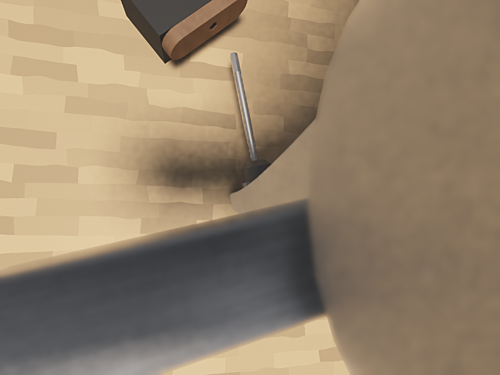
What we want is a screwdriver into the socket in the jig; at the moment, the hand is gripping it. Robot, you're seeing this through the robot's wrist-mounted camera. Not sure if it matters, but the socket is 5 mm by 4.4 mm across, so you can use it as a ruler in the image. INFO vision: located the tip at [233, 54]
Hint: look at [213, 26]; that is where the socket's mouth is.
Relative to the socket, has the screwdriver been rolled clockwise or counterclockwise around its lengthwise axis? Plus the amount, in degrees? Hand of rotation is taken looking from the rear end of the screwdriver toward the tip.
Hard to tell from this view: probably between 33° clockwise and 22° counterclockwise. A closer look or another angle would help.
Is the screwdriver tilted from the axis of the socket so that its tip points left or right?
right
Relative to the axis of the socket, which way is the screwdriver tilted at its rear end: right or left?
left
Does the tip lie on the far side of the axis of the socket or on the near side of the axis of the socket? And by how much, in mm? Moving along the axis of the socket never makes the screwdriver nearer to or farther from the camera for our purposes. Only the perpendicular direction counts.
far side, 4.5 mm
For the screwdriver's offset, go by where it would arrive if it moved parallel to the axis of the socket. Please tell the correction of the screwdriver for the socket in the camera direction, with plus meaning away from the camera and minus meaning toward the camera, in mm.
-4.5 mm
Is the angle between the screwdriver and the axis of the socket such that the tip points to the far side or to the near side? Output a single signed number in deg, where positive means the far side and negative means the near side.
13
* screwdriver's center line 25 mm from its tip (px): [243, 101]
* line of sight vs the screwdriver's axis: 64°
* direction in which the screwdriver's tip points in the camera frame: [-0.20, -0.98, -0.03]
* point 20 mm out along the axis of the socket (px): [239, 60]
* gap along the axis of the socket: 14.8 mm
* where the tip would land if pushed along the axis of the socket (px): [215, 29]
